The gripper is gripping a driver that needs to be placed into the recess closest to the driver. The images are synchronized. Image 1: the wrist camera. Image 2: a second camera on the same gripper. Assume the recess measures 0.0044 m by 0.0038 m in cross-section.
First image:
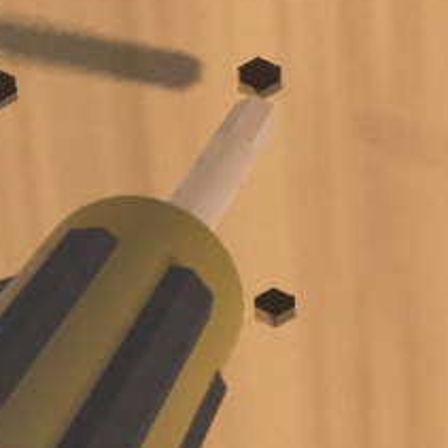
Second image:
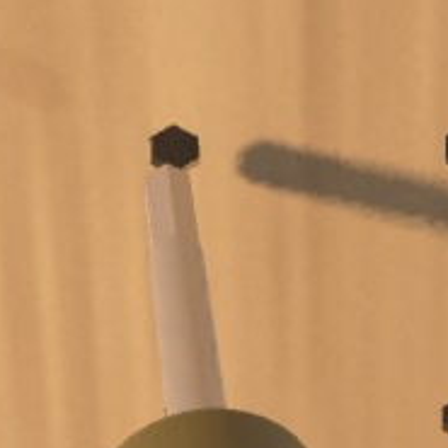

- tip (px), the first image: [255, 114]
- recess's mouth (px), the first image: [259, 79]
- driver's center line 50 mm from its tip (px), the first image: [70, 403]
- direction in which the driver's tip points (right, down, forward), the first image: [0.15, -0.17, 0.97]
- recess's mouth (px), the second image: [174, 150]
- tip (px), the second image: [167, 184]
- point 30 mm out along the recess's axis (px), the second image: [135, 308]
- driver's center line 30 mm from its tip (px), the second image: [199, 433]
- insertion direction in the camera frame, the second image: [0.00, -0.43, 0.90]
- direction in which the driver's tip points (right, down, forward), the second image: [-0.14, -0.59, 0.79]
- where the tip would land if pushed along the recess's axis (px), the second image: [174, 153]
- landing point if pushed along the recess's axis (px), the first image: [259, 76]

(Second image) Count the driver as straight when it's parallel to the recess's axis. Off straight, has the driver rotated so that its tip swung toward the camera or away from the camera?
Toward the camera

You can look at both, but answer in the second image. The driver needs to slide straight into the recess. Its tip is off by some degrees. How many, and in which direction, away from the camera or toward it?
8 degrees, toward the camera.

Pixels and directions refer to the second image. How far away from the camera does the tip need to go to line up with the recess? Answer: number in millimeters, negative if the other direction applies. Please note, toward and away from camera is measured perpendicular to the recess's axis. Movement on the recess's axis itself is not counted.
-0.2

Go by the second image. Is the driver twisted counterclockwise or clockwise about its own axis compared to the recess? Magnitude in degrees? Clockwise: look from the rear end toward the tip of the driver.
clockwise, 2 deg

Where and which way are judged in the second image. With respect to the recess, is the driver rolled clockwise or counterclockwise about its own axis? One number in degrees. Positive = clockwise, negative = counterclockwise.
2

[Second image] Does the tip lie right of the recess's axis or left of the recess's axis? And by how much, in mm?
right, 0.1 mm

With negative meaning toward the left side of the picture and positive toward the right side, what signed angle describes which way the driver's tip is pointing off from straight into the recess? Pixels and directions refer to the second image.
-11°

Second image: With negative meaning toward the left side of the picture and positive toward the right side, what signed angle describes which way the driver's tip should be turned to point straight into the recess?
+11°
